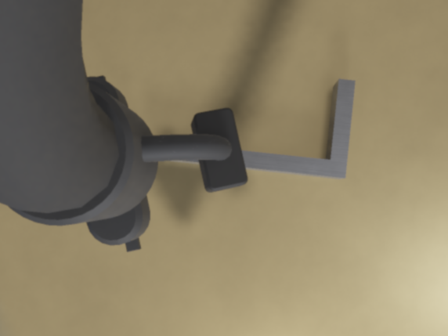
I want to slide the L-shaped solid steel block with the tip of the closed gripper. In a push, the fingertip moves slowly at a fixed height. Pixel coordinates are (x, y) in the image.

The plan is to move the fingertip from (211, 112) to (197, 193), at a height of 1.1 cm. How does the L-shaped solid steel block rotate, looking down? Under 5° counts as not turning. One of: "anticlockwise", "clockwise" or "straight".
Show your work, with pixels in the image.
In the image, it goes mostly down.
The center of mass is at (277, 149).
The push's line passes left of the center of mass.
Pushing down, left of the center of mass, turns it counterclockwise.
Answer: anticlockwise
